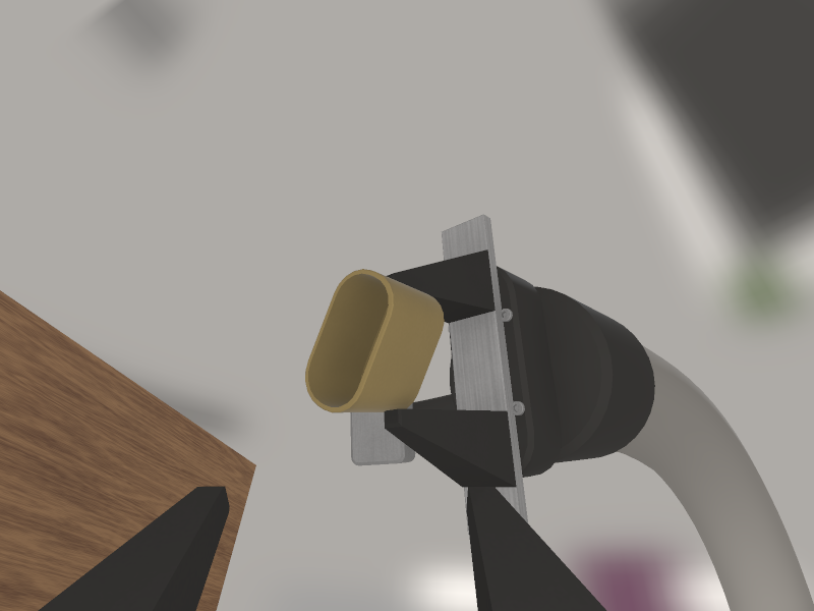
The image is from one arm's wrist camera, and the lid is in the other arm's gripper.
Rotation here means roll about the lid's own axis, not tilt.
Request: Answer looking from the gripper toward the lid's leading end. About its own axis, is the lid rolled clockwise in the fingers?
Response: no
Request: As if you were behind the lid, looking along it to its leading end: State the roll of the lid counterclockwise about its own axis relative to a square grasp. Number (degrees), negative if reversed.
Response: 30
